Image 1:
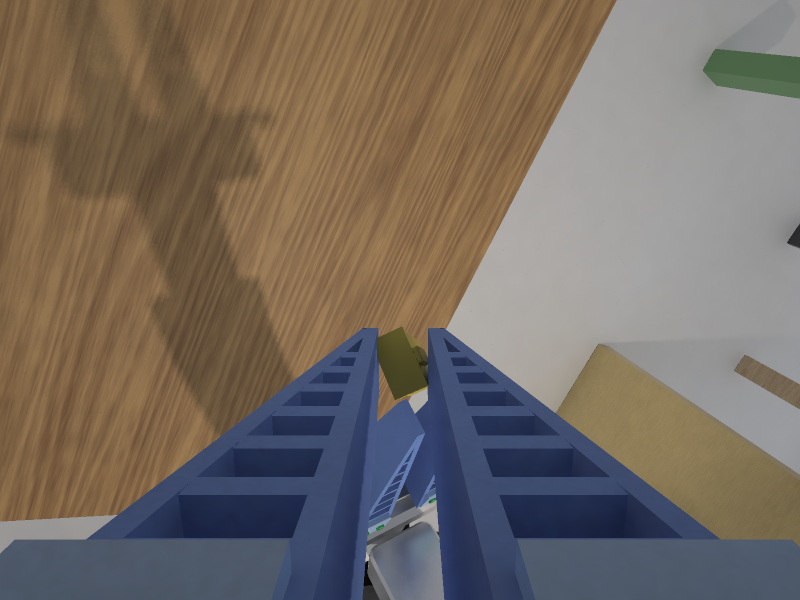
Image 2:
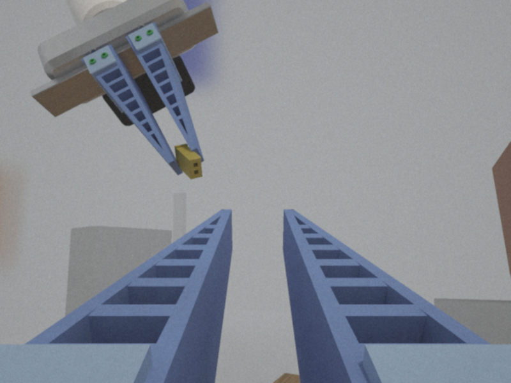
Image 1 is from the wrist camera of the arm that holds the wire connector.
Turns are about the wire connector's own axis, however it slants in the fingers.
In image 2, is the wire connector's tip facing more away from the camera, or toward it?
toward

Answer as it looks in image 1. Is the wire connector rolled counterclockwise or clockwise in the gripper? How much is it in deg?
counterclockwise, 24°

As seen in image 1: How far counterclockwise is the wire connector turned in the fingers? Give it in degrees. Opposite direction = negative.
24

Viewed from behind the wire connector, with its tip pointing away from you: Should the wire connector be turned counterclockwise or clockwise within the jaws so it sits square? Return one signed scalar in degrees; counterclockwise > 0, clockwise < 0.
-24
